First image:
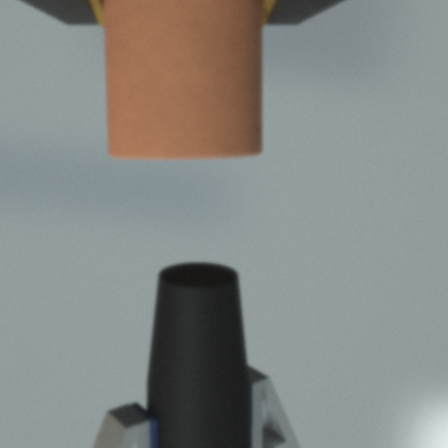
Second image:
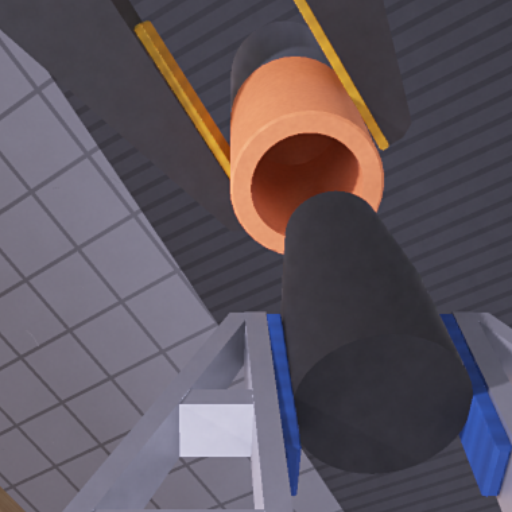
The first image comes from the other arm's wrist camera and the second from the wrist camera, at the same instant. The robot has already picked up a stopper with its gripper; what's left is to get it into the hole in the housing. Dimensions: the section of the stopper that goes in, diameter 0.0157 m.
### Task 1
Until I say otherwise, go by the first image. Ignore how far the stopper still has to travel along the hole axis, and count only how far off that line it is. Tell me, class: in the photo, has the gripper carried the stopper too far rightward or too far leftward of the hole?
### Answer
It has carried it too far rightward.
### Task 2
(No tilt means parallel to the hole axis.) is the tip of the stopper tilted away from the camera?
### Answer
no
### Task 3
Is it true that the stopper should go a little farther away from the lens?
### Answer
No
